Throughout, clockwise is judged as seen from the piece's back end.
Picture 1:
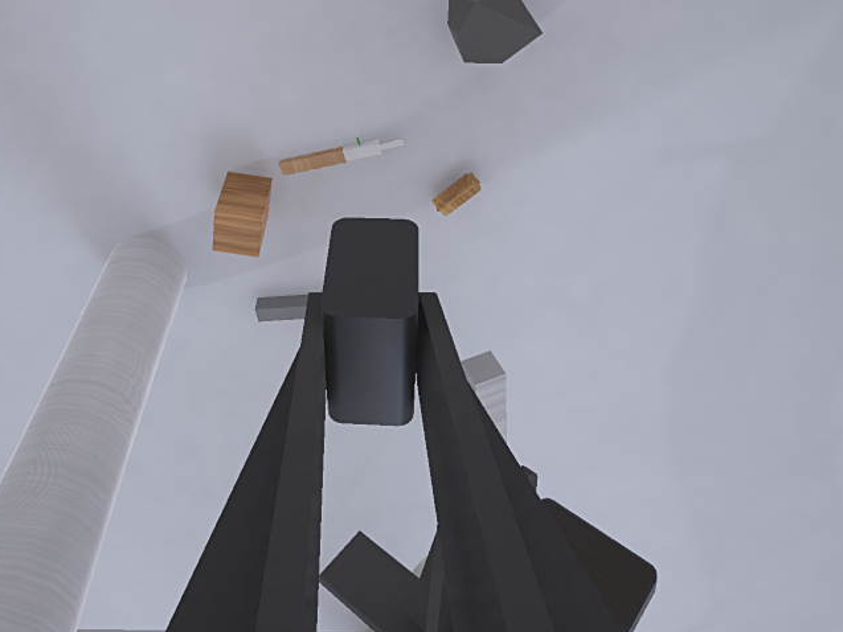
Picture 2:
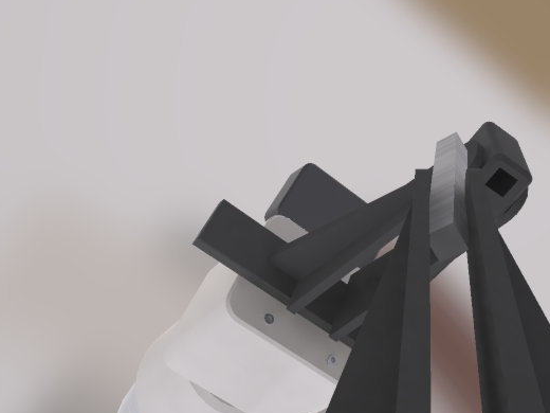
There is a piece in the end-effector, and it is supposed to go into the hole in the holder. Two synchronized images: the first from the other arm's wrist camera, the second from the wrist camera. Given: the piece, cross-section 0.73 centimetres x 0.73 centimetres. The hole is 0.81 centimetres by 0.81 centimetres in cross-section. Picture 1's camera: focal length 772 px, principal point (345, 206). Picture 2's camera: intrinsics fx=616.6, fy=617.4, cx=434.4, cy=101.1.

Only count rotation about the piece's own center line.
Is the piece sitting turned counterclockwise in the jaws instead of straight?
Yes
